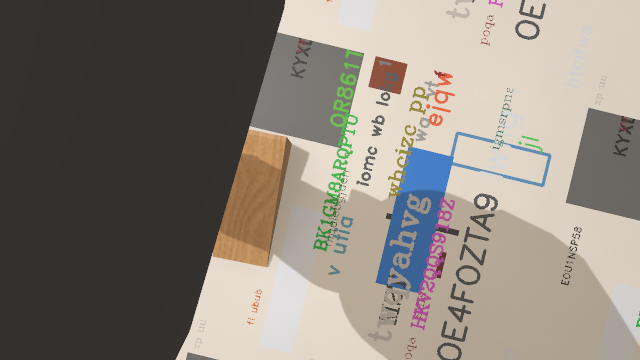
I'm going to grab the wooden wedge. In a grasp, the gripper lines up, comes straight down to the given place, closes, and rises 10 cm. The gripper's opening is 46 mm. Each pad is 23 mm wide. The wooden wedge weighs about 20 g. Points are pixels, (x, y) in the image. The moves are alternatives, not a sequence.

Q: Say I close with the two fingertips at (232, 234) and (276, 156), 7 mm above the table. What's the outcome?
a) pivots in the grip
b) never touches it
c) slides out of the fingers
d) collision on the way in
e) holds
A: d

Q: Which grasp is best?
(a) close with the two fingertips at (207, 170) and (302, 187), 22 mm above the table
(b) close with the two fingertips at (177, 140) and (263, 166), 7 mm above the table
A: (a)

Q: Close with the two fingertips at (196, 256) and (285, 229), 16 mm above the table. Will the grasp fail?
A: Yes

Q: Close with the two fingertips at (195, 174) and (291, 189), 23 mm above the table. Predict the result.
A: It's held firmly, and lifts cleanly.

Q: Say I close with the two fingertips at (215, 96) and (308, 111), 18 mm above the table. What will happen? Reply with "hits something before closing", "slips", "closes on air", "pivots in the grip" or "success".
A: closes on air

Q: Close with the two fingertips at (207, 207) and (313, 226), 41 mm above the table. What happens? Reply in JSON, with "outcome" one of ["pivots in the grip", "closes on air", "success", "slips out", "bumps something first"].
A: {"outcome": "closes on air"}
